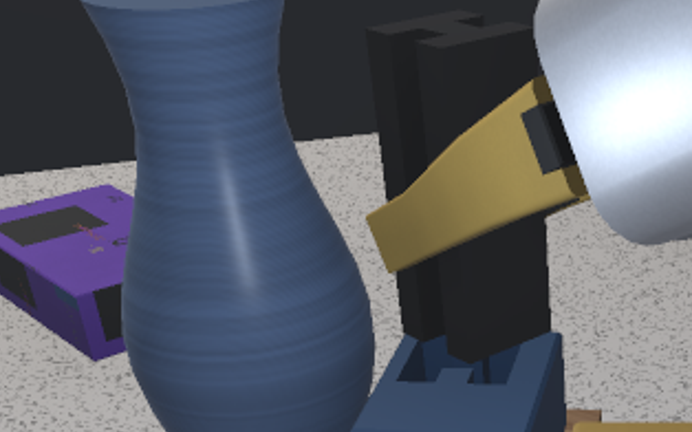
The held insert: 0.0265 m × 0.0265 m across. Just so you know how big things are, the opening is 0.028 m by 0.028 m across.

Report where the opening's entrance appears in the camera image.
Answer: (461, 358)
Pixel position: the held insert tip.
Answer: (477, 332)
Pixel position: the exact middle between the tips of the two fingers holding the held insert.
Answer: (444, 223)
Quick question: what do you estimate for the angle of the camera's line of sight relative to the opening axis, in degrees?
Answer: 64.6
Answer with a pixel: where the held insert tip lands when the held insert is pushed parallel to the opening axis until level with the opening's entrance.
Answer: (480, 366)
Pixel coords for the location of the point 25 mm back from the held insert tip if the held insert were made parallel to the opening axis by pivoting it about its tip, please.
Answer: (468, 236)
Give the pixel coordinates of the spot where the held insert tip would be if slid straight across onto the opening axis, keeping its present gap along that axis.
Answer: (458, 324)
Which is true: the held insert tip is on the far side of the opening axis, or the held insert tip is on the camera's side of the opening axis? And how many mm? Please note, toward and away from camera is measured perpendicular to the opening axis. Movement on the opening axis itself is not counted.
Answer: 5 mm to the camera's side
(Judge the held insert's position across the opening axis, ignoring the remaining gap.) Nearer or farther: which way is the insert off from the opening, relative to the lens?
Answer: Nearer
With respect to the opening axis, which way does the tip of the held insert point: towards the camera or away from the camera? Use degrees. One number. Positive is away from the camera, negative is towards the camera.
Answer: -0.4
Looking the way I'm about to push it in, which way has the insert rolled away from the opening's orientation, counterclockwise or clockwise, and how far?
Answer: Clockwise, 39.3°.
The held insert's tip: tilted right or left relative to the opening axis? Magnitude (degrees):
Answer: 0.1 degrees left
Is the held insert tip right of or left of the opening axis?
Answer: right
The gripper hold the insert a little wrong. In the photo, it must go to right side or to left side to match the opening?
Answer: Left side
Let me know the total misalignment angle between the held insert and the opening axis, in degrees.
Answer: 0.4
